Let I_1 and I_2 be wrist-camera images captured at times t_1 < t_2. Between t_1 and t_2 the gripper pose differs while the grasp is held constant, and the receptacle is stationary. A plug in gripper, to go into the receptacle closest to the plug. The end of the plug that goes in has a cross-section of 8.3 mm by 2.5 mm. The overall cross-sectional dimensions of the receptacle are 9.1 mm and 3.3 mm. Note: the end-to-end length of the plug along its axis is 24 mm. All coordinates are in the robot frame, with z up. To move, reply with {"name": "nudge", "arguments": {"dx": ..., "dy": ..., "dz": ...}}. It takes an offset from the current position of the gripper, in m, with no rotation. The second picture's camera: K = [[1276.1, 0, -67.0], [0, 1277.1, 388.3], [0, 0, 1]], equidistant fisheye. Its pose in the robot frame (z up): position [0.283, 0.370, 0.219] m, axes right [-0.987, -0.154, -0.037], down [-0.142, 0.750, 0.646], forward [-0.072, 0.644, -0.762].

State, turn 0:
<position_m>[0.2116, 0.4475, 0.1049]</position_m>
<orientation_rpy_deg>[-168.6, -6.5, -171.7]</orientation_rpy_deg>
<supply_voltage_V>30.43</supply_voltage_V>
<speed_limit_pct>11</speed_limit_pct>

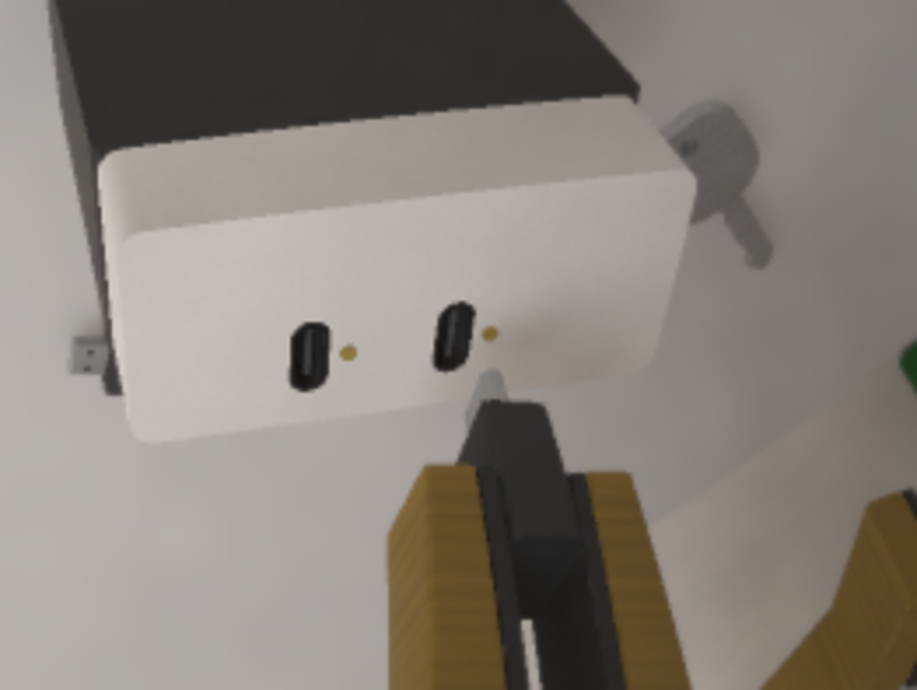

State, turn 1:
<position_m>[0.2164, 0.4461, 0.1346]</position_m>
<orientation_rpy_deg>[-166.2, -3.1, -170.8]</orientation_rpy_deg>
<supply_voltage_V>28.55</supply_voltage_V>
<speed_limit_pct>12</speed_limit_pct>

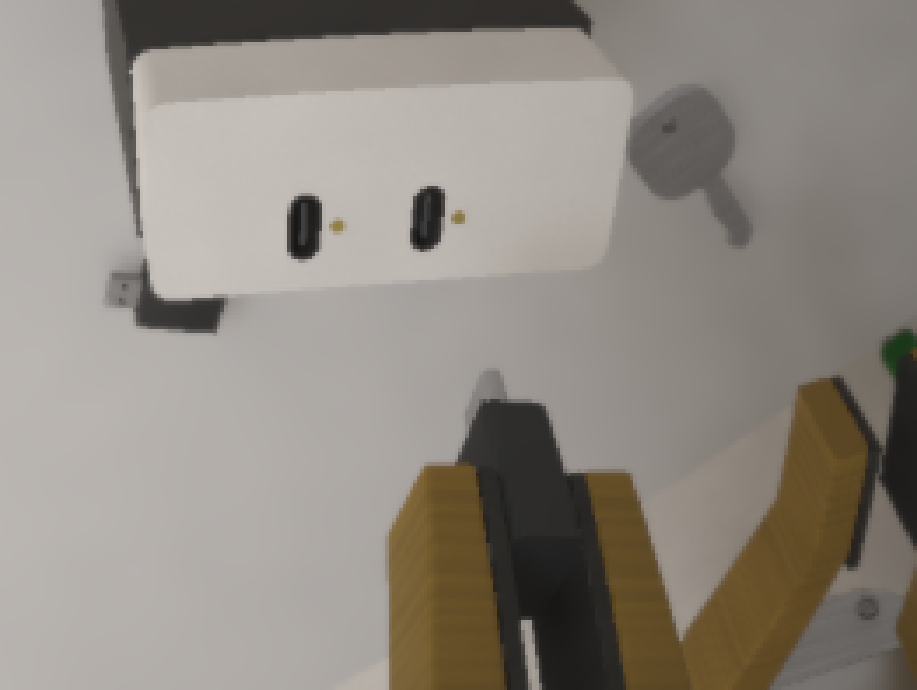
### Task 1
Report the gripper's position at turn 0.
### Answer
[0.2116, 0.4475, 0.1049]
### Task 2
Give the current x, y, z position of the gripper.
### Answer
[0.2164, 0.4461, 0.1346]
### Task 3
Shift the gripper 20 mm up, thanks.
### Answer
{"name": "nudge", "arguments": {"dx": 0.0000, "dy": 0.0000, "dz": 0.0200}}
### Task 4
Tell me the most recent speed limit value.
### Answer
12%
